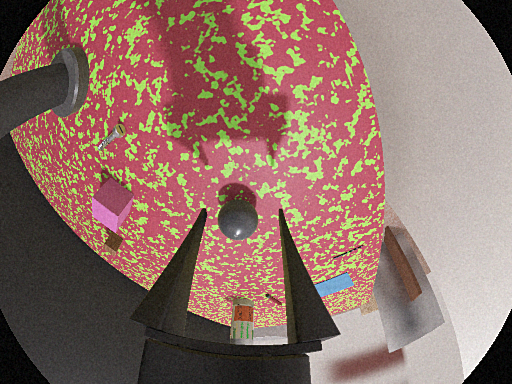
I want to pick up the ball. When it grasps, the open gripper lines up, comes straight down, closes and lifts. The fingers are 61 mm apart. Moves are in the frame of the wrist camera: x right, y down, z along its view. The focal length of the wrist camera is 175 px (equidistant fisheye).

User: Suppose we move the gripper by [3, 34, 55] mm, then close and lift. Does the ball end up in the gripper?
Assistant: No
